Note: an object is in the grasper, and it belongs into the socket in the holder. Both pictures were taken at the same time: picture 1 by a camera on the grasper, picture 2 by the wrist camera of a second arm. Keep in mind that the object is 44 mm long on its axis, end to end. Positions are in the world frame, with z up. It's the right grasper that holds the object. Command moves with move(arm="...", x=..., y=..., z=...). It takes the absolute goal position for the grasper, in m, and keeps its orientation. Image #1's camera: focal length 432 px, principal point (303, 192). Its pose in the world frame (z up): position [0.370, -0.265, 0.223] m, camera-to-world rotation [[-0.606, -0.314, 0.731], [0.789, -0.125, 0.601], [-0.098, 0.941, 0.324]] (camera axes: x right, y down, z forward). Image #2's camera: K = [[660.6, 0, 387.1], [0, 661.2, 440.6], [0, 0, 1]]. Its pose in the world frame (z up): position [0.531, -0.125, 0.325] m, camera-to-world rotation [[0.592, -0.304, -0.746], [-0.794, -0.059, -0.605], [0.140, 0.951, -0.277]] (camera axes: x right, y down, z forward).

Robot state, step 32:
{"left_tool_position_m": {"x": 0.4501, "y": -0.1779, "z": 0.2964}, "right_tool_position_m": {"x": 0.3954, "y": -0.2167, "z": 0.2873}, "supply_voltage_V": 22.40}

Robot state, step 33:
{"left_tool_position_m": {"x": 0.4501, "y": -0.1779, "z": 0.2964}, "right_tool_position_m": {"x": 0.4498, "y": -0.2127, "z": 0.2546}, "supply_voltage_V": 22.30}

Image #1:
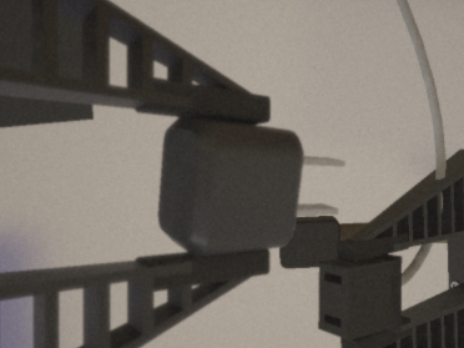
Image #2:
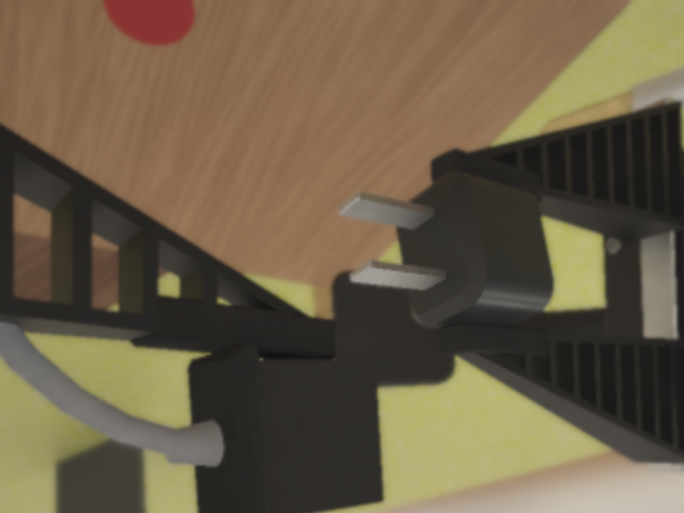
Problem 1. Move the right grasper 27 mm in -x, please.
move(arm="right", x=0.4228, y=-0.2127, z=0.2546)
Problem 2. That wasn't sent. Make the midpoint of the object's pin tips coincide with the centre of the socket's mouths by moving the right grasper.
move(arm="right", x=0.4496, y=-0.2076, z=0.2915)
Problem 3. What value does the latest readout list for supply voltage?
22.30 V
